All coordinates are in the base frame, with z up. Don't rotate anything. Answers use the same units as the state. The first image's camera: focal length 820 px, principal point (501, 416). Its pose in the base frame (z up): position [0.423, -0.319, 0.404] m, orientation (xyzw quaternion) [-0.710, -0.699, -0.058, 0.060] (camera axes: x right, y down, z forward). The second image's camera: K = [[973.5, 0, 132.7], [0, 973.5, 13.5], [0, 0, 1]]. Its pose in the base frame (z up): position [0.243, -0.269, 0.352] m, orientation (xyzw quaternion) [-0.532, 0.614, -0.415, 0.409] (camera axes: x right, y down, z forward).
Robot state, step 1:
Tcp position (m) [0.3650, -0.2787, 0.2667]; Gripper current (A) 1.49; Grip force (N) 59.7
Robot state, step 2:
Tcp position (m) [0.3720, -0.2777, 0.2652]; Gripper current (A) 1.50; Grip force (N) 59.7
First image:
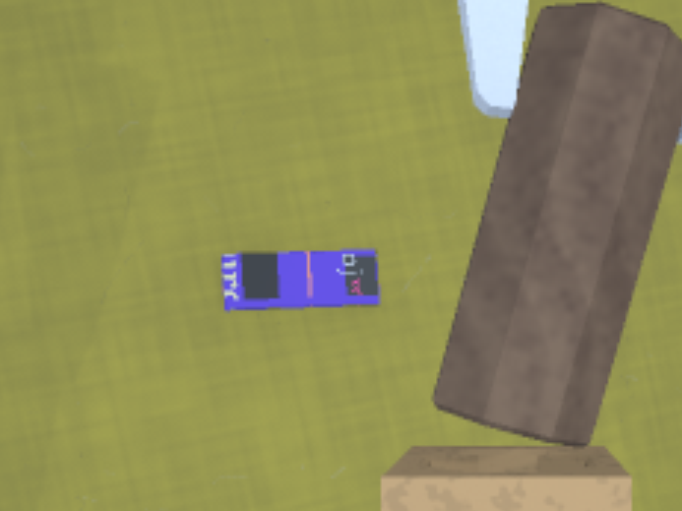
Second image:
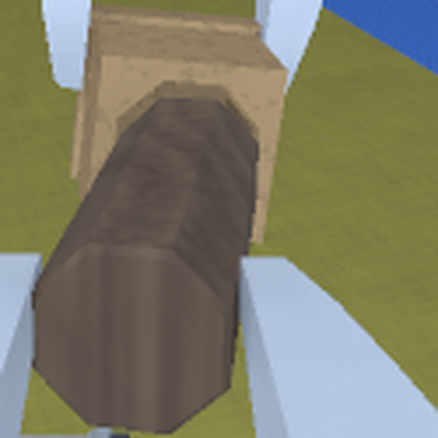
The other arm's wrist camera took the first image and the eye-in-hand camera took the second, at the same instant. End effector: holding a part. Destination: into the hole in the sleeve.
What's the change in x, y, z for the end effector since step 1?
[0.0070, 0.0010, -0.0015]
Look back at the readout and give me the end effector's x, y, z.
[0.3720, -0.2777, 0.2652]
